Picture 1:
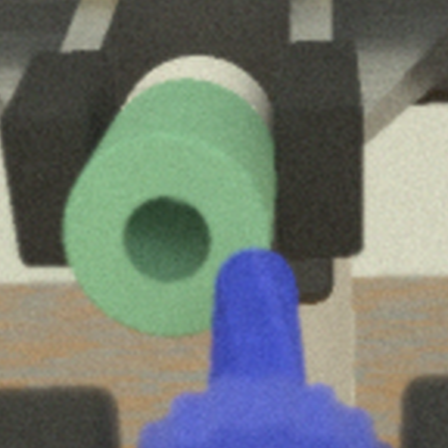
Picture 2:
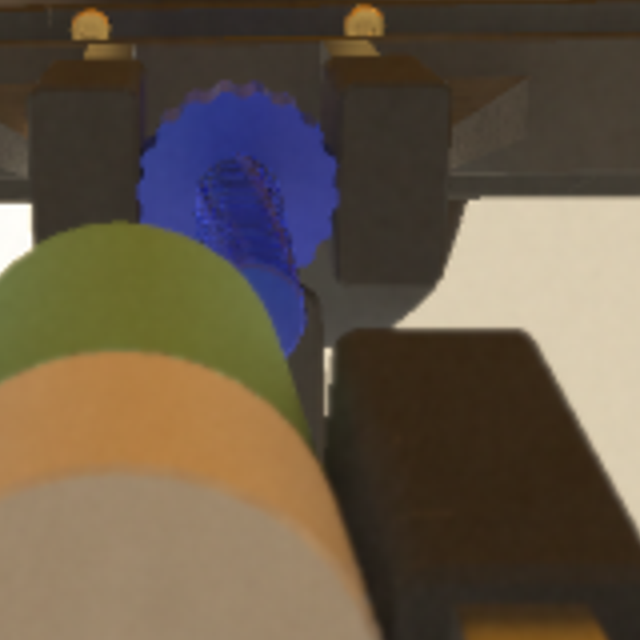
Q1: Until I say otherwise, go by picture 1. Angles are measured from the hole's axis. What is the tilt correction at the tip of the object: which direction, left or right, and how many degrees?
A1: Right, 3°

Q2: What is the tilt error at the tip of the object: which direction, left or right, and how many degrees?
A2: Left, 3°

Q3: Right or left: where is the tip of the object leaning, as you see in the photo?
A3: left

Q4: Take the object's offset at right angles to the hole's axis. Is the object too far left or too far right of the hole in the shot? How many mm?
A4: Right, 9 mm
